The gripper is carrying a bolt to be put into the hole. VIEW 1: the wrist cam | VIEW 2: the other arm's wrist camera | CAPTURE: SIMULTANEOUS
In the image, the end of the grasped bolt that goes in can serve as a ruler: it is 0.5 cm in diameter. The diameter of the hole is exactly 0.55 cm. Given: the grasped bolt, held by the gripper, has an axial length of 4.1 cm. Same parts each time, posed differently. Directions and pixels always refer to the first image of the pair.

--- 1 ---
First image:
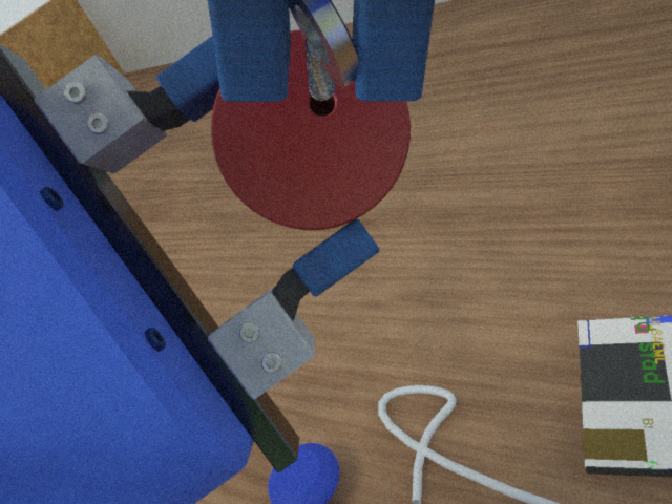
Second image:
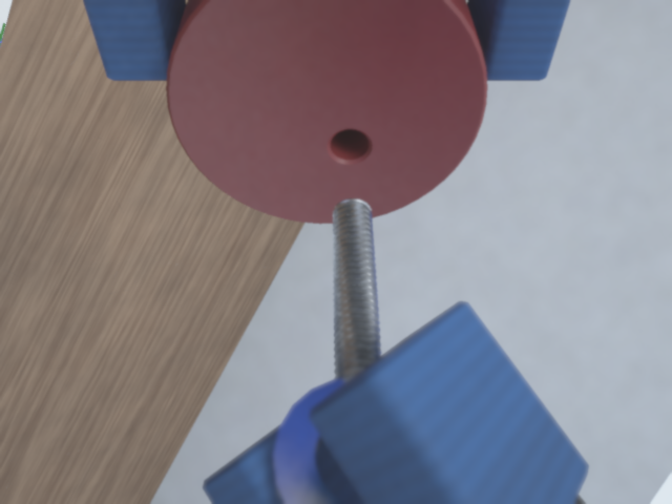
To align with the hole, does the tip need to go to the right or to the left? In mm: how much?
0.0 mm
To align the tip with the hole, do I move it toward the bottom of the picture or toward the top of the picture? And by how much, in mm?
0.0 mm
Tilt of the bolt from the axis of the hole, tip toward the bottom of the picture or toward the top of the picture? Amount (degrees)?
0.0°
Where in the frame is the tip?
[322, 88]
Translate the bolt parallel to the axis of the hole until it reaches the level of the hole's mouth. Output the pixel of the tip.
[322, 102]
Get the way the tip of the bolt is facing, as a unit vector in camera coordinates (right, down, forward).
[-0.01, -0.03, 1.00]
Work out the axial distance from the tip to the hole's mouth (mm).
12.8 mm

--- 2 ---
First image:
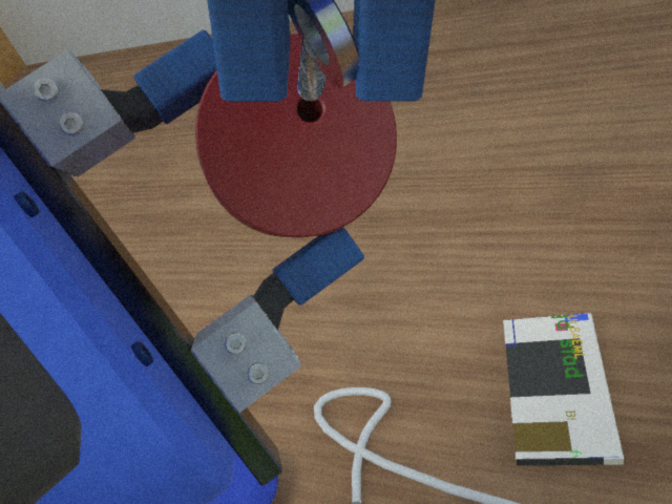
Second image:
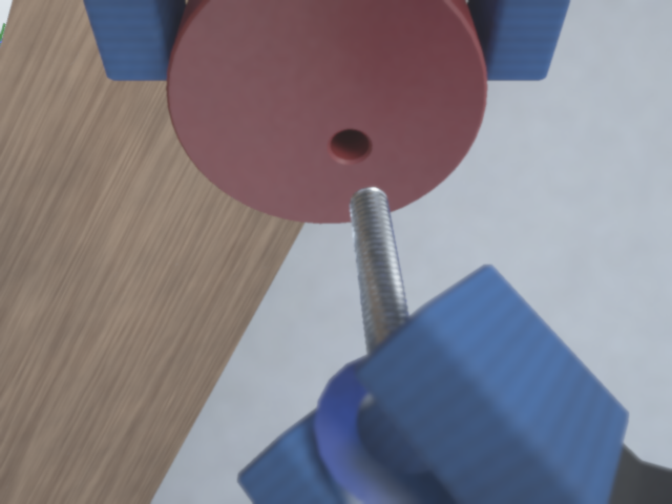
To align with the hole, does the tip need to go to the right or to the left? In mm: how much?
right, 1.4 mm
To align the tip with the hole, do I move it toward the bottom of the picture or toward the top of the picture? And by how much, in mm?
down, 1.6 mm
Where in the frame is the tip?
[310, 88]
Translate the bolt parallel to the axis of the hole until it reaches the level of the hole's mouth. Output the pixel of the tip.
[303, 101]
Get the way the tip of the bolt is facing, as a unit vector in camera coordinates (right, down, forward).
[-0.07, -0.03, 1.00]
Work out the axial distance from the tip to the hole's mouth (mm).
11.2 mm
